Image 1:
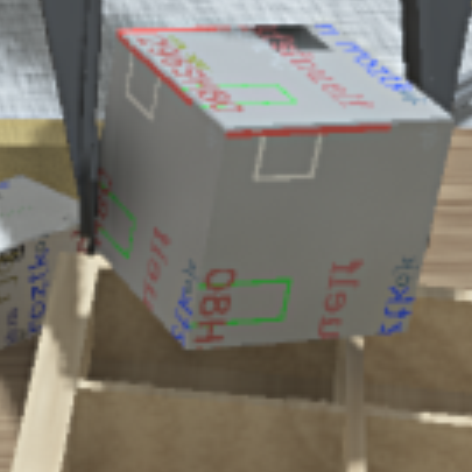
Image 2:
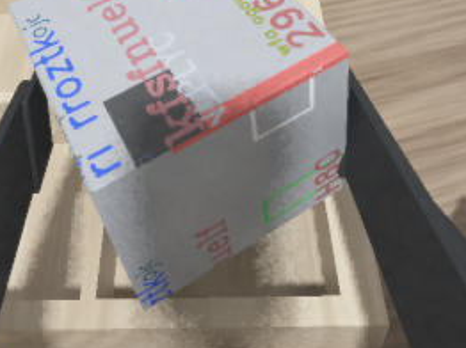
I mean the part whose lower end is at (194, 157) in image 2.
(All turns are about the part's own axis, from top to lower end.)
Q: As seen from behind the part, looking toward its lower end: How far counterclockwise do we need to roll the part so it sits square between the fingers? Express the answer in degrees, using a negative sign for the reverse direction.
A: -25.7
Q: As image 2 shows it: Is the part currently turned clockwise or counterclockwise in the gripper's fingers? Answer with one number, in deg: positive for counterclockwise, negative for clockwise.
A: 25.7
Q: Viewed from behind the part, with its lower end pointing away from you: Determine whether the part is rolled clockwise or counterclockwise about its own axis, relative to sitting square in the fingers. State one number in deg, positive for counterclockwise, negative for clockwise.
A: 25.7
